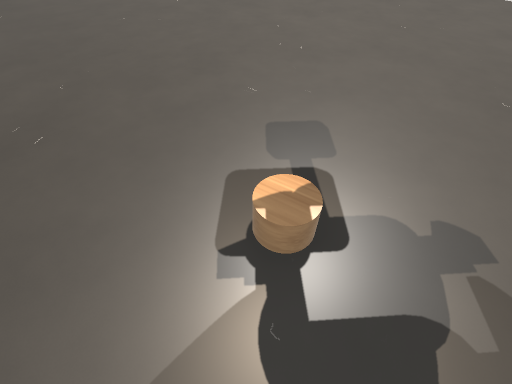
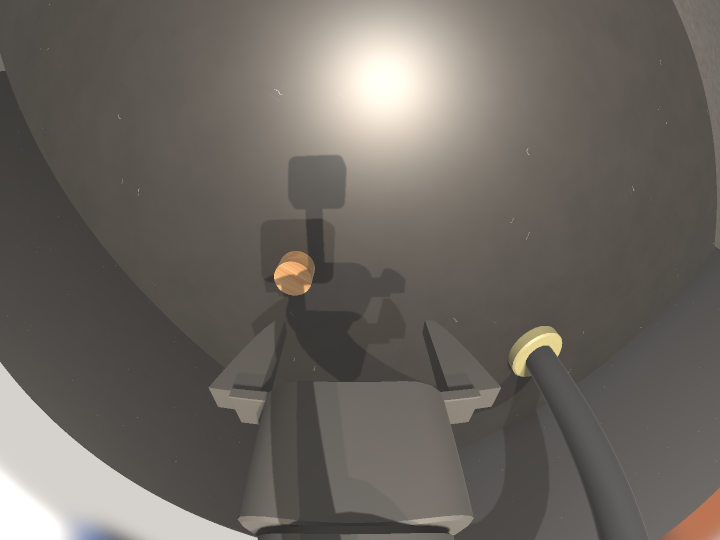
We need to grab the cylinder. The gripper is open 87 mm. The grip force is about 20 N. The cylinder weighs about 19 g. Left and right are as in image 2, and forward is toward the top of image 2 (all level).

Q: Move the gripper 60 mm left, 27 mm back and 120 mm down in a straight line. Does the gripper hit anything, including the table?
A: No
